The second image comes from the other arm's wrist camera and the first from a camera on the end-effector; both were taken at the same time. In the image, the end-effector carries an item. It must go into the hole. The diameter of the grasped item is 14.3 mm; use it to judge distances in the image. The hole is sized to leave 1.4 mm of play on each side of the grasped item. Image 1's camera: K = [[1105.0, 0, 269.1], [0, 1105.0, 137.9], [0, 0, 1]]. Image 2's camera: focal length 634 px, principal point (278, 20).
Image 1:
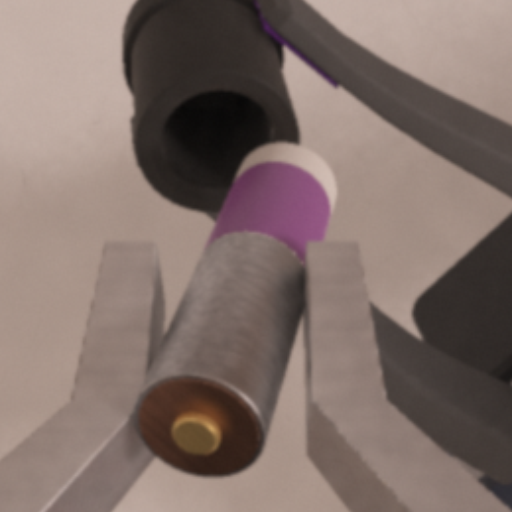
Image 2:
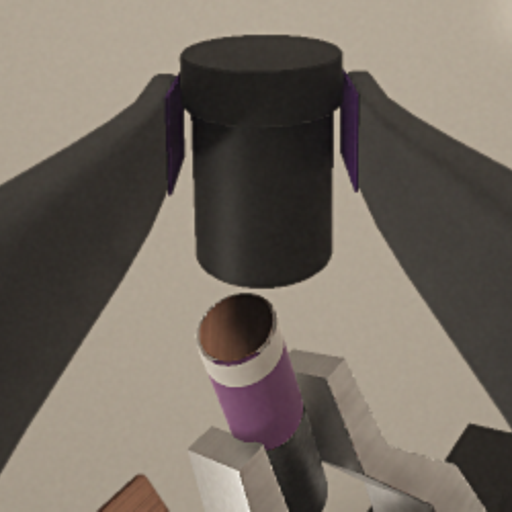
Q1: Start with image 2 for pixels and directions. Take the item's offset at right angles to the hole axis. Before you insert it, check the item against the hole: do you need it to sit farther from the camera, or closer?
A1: Farther
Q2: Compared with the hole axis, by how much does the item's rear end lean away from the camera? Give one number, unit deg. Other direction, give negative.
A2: 14
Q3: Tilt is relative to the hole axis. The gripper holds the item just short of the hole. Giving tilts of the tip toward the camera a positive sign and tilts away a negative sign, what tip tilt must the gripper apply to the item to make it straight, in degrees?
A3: -14°
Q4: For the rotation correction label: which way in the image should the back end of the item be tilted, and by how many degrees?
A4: Left, 12°
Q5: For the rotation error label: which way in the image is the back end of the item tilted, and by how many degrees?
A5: Right, 12°
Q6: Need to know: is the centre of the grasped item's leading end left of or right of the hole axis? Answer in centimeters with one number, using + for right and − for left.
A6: -0.52
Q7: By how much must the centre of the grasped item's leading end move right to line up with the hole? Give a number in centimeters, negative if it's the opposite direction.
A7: 0.52
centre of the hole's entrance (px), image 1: (218, 145)
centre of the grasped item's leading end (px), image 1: (287, 185)
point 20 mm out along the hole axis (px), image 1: (231, 220)
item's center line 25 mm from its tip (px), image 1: (249, 288)
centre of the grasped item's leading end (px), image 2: (236, 325)
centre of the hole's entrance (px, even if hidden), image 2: (264, 249)
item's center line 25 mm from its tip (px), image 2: (267, 416)
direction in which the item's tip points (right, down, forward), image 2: [-0.21, -0.88, -0.42]
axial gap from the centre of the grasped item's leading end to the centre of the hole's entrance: 0.96 cm
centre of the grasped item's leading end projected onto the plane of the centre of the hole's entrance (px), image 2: (234, 274)
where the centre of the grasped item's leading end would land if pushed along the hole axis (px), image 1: (278, 151)
